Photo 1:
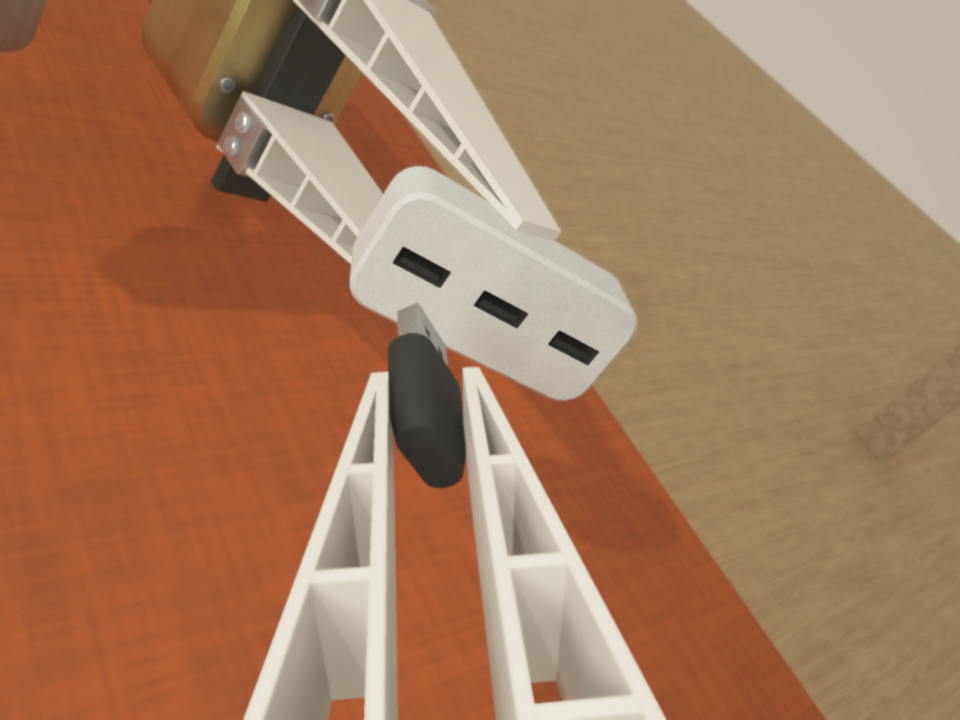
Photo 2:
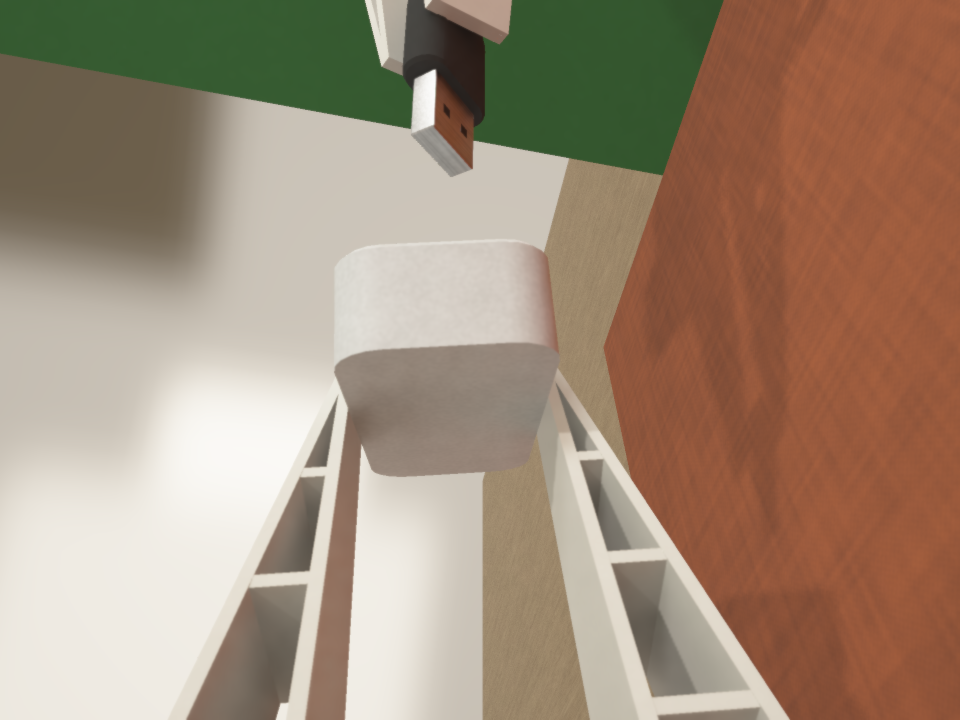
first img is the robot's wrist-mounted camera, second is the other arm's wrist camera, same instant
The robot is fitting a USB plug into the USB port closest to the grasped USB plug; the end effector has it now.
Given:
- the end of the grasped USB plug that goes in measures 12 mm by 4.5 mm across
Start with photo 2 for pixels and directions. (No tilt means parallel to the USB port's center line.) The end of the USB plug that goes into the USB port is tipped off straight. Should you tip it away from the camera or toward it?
away
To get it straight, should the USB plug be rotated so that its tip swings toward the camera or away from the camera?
Away from the camera
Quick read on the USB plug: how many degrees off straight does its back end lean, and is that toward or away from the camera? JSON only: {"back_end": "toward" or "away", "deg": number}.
{"back_end": "away", "deg": 3}
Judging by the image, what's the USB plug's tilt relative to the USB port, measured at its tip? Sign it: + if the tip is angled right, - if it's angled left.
-5°
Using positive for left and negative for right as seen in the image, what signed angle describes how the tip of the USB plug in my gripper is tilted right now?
5°
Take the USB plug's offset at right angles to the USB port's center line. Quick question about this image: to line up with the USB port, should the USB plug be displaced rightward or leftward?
It should be displaced leftward.
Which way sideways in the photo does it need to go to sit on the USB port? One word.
left
